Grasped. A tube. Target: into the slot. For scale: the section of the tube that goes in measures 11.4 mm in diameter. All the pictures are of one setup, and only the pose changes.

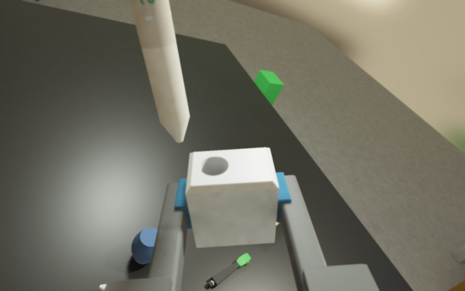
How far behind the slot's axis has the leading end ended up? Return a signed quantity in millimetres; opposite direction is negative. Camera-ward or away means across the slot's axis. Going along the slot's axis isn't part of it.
6
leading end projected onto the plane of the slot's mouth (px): (183, 161)

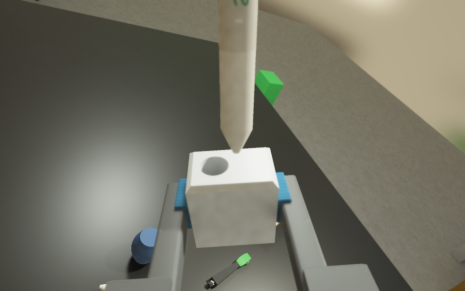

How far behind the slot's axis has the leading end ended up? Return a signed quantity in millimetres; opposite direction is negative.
-6
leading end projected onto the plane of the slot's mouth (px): (237, 173)

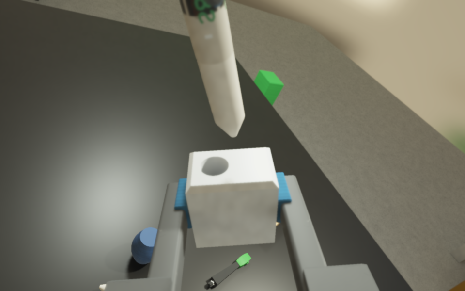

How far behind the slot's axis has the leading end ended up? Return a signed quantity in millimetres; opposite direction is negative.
4
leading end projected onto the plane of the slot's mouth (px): (234, 158)

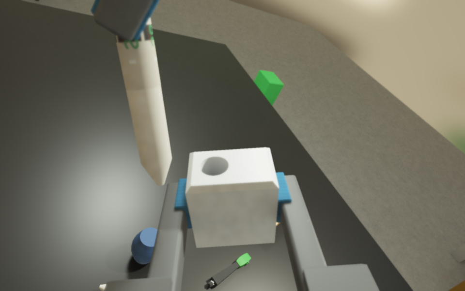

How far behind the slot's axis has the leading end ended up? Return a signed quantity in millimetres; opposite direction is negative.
-5
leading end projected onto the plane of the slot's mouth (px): (160, 184)

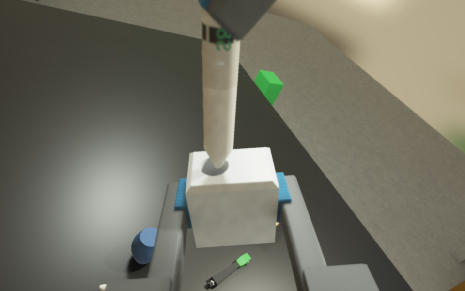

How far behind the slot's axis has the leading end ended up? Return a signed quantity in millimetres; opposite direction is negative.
-1
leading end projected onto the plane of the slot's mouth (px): (218, 166)

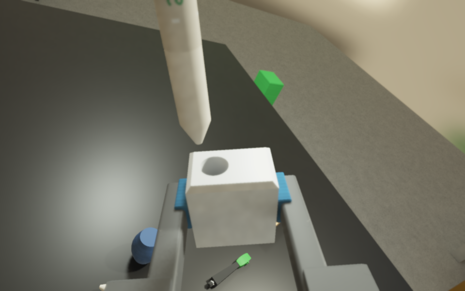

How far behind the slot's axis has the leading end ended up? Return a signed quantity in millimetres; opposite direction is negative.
0
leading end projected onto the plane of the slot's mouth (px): (202, 167)

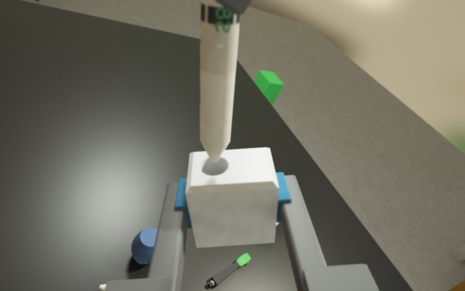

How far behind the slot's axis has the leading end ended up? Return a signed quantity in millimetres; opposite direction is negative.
-3
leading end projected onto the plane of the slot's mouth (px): (215, 169)

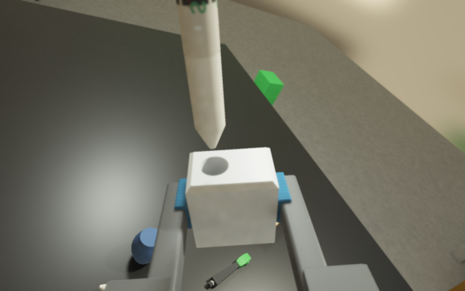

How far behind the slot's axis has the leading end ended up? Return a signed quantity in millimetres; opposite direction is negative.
0
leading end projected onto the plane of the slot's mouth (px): (214, 165)
